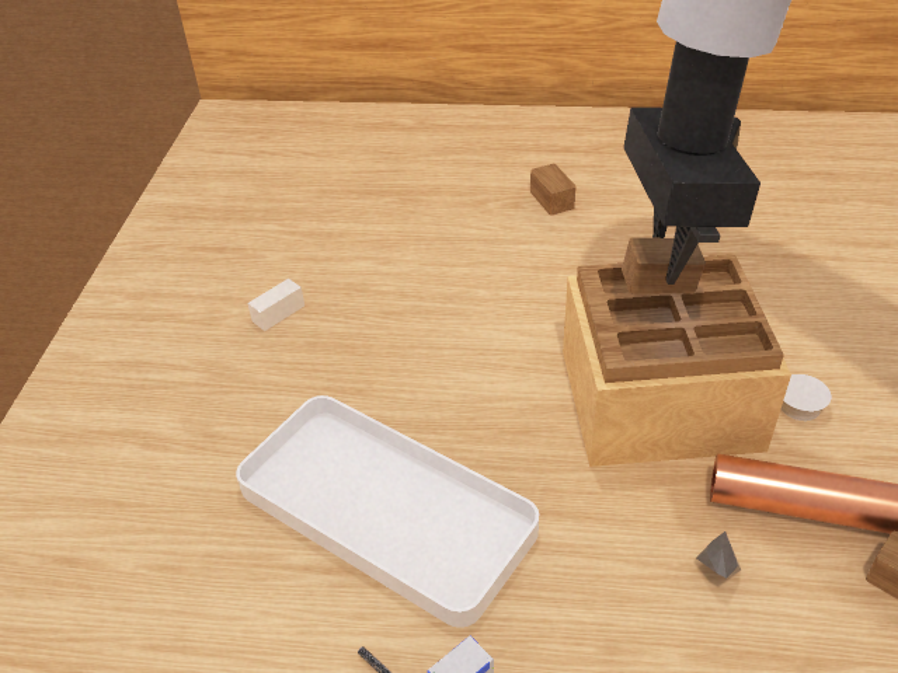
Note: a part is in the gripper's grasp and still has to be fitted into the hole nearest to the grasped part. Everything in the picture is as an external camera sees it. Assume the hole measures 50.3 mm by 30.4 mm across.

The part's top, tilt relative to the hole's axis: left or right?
Right
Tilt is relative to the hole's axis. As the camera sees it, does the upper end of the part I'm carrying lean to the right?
Yes
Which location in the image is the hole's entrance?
(643, 310)
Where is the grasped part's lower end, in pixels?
(658, 280)
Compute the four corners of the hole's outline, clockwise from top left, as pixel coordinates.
(606, 299), (671, 294), (682, 321), (614, 326)
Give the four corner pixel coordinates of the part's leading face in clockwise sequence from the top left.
(621, 267), (685, 268), (695, 294), (629, 293)
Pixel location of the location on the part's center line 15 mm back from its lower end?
(663, 264)
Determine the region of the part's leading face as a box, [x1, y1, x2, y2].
[621, 267, 695, 294]
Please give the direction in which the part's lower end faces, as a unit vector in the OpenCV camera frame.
[-0.08, 0.72, 0.69]
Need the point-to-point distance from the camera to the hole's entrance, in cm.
69.7 cm
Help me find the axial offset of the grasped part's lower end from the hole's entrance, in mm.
30.8
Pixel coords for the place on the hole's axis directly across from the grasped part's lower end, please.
(648, 278)
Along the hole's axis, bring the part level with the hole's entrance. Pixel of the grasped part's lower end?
(653, 312)
